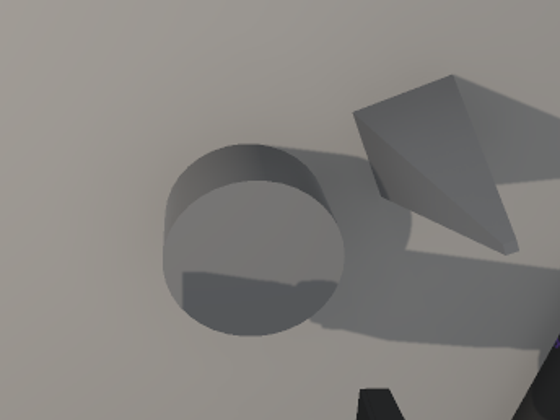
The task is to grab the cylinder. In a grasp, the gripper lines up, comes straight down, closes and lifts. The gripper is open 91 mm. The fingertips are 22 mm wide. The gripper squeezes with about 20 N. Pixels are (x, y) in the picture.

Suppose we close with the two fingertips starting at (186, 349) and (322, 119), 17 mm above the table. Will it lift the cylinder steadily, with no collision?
Yes.
